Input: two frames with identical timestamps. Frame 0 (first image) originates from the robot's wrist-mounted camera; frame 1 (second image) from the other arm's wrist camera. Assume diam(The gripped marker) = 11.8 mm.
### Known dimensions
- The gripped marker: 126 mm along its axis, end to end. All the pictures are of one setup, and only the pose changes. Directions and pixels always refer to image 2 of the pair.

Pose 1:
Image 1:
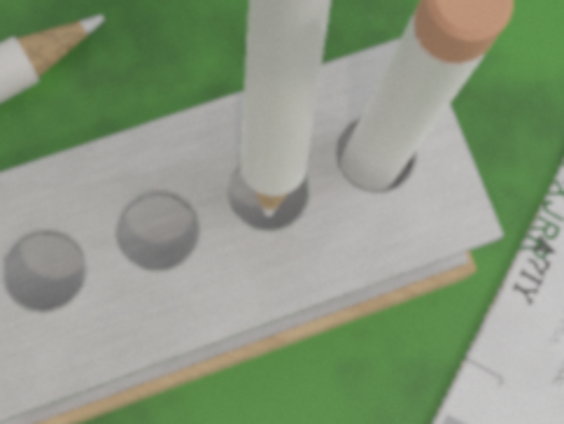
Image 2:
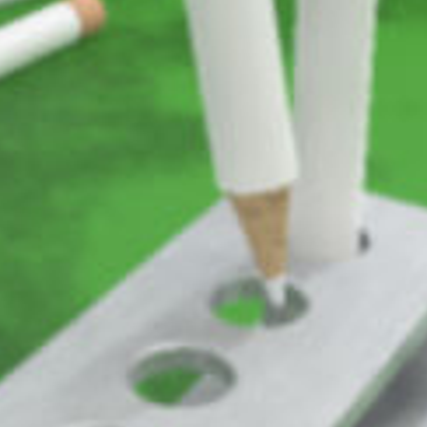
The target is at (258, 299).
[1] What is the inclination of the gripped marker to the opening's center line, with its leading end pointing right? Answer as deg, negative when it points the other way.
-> 11
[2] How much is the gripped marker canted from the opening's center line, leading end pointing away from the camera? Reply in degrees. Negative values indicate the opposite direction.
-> -10
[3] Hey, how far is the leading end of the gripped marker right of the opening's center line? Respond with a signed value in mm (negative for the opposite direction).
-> 3.1
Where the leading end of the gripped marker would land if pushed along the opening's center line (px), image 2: (278, 312)
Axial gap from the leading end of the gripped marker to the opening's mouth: 1.3 mm

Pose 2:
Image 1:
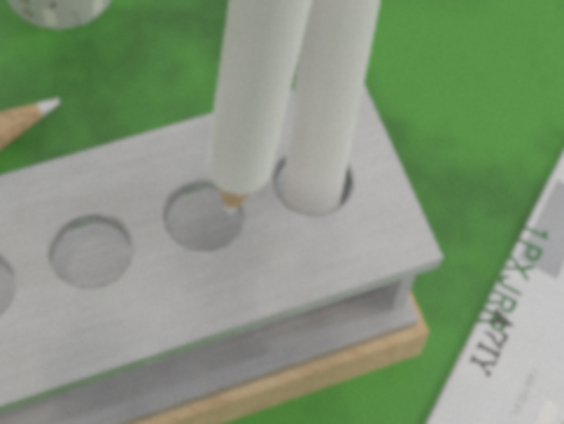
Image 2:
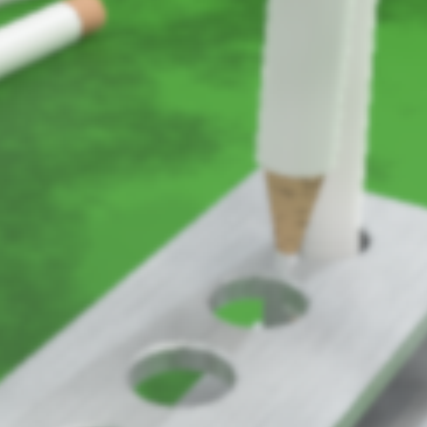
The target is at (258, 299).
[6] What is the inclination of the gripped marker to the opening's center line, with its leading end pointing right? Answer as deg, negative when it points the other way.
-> -3
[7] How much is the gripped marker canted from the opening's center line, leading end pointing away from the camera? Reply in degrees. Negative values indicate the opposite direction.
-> -2
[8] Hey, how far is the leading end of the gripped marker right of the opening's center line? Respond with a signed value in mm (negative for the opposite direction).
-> 3.9
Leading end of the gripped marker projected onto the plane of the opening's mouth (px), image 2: (284, 290)
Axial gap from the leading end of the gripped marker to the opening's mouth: 2.3 mm

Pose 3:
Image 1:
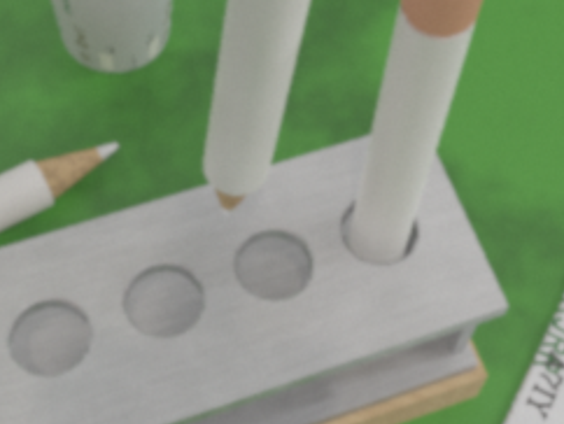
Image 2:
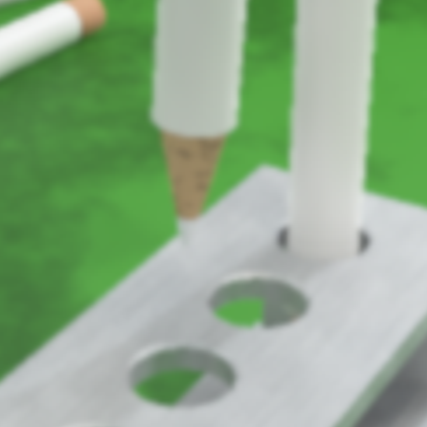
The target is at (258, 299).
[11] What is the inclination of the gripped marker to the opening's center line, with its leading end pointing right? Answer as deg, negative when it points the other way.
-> -3
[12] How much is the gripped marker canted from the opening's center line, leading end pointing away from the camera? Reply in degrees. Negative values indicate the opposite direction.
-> -2
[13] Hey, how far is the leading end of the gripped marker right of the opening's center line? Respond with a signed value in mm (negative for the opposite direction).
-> -10.9
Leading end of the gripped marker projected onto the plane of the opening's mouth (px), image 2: (186, 306)
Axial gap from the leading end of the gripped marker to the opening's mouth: 10.7 mm

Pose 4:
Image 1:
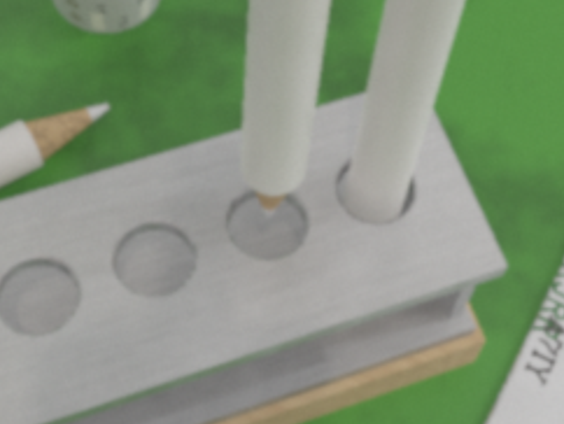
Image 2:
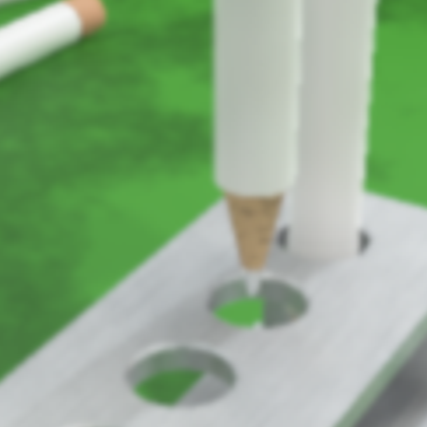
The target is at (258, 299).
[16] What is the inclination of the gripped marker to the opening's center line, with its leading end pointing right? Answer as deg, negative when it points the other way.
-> 0
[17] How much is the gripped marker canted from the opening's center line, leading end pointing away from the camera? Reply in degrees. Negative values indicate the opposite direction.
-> 0
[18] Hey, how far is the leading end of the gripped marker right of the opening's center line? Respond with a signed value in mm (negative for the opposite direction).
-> -1.0
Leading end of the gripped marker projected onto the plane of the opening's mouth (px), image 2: (252, 295)
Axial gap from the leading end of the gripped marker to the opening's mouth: 0.3 mm
